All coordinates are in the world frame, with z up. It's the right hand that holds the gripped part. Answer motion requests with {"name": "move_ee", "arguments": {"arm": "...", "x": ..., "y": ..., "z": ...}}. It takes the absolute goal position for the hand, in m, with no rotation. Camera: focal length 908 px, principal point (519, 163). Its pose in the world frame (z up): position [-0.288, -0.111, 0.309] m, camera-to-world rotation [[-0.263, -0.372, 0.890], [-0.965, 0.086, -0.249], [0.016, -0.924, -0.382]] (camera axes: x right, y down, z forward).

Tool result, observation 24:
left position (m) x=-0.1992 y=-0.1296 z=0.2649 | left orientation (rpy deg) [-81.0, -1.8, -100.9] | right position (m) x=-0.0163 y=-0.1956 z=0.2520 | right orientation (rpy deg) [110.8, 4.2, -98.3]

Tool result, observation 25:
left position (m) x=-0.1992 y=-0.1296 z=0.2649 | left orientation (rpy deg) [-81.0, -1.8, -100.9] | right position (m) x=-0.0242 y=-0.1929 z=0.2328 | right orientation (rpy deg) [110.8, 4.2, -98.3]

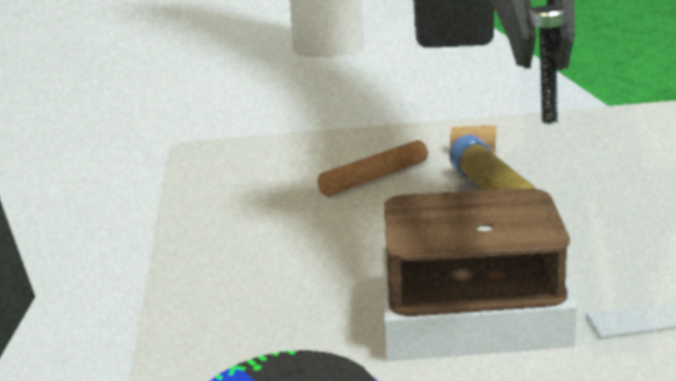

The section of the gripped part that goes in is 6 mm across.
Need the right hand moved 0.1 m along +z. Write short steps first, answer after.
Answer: Now at x=-0.0242 y=-0.1929 z=0.2328
Move by x=0.0000 y=0.0000 z=0.1000
x: -0.0242 + 0.0000 = -0.0242
y: -0.1929 + 0.0000 = -0.1929
z: 0.2328 + 0.1000 = 0.3328
Answer: {"name": "move_ee", "arguments": {"arm": "right", "x": -0.0242, "y": -0.1929, "z": 0.3328}}

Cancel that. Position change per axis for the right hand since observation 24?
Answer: x=-0.0079 y=0.0027 z=-0.0192
